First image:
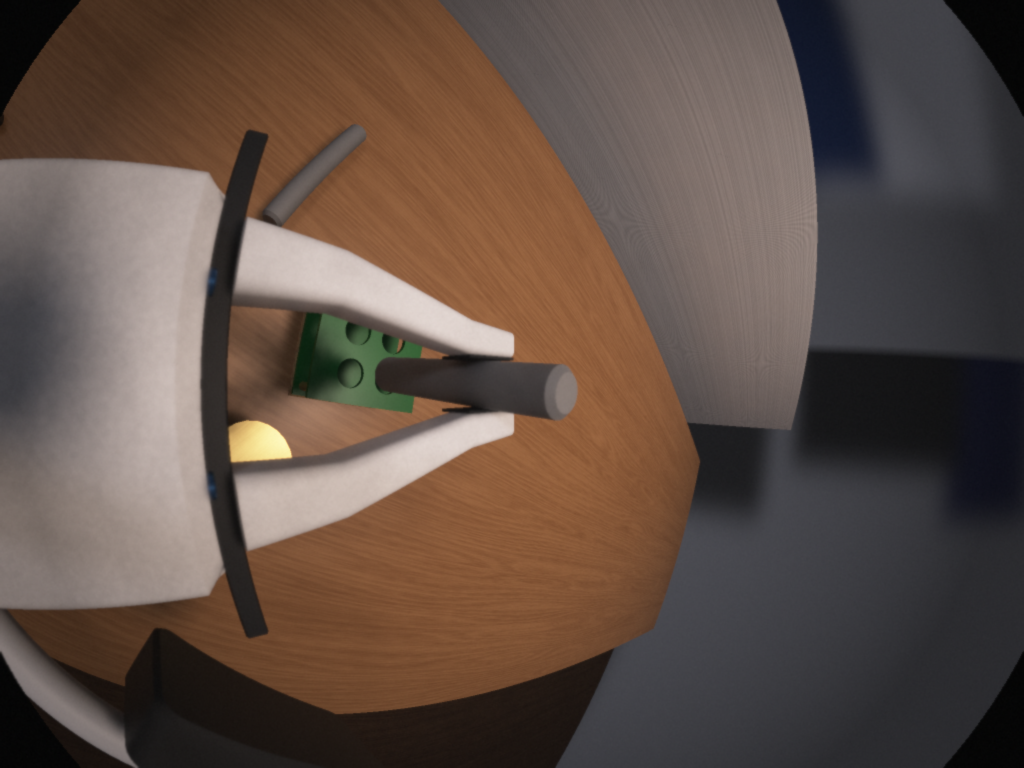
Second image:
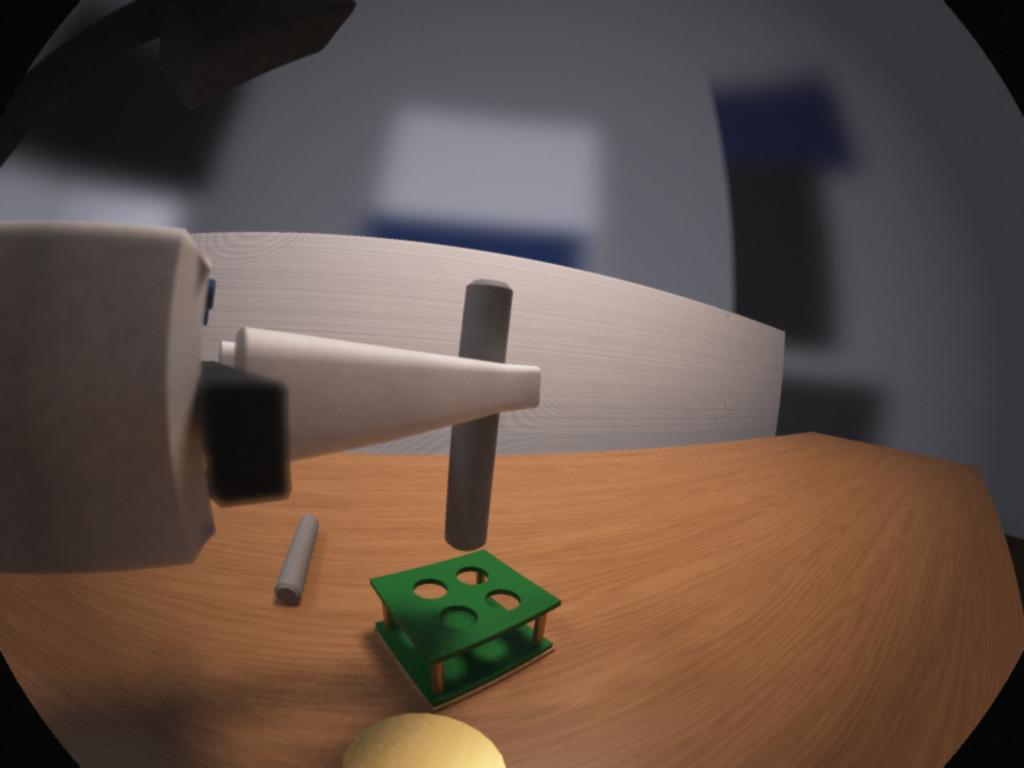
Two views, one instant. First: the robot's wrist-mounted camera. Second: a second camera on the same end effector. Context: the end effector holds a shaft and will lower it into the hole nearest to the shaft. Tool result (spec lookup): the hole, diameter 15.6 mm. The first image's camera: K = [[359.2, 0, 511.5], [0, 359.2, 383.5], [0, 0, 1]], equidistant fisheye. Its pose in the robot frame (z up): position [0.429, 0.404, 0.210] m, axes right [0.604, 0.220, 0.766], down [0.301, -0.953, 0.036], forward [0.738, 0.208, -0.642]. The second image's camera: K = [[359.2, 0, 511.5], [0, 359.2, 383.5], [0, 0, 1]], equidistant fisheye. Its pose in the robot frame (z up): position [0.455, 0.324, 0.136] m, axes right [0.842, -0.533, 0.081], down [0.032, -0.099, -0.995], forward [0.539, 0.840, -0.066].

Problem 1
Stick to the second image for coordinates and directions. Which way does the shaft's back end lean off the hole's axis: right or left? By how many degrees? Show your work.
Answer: Leading end at x=465, y=543
50 mm back along its center line: x=476, y=408
If it were straight, that would be at x=472, y=407
The difference has a component of 4.2 px right
At about 3.06 px/mm, that's 4.2 / 3.06 = 1.4 mm
Its back end leans asin(1.4 / 50) = 2° that way, so its leading end points left
So: 2° right

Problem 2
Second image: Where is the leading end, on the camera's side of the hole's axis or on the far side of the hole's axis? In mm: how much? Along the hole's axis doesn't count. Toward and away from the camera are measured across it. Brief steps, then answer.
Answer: The second image: leading end at x=465, y=543, hole at x=458, y=616
The first image: leading end at x=387, y=374, hole at x=350, y=373
Let g be the gap along the axis, d the offset away from the second image's camera, and s the offset to the right in the second image
s ≈ 1.6 mm
In the second image it looks 27.4 mm out along the axis: 0.75 g + 0.66 d = 27.4
In the first image it looks -0.1 mm across the axis (down is positive): -0.73 d + 0.68 s = -0.1
Solving: g = 35.1 mm, d = 1.6 mm
So: 1.6 mm to the far side

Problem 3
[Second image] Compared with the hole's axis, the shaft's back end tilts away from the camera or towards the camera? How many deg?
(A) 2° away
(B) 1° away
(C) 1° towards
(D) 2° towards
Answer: D
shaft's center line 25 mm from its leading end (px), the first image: x=419, y=377
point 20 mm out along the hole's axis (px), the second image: x=459, y=578
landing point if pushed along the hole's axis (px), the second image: x=462, y=614
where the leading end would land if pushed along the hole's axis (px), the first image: x=354, y=373
